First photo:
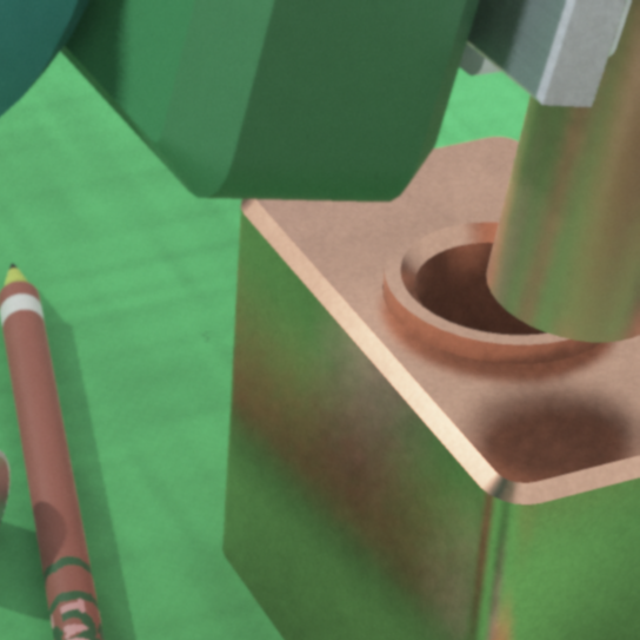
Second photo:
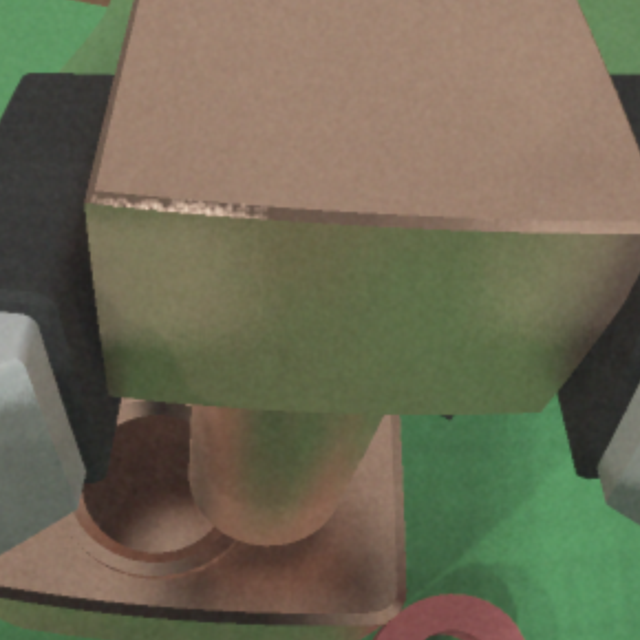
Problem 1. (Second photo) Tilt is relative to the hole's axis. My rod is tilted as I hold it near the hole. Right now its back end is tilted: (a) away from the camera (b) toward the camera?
a
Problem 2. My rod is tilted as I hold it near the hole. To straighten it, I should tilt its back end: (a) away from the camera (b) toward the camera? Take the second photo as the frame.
b
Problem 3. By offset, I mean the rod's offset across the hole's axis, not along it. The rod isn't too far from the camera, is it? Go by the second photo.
No, it isn't.
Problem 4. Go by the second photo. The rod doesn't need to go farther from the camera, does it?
Yes, it does.
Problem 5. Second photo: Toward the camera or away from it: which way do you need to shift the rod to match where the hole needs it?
Away
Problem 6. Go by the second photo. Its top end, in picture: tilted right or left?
right
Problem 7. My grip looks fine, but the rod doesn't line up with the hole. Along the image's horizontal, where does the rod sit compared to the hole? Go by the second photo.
To the right of it.
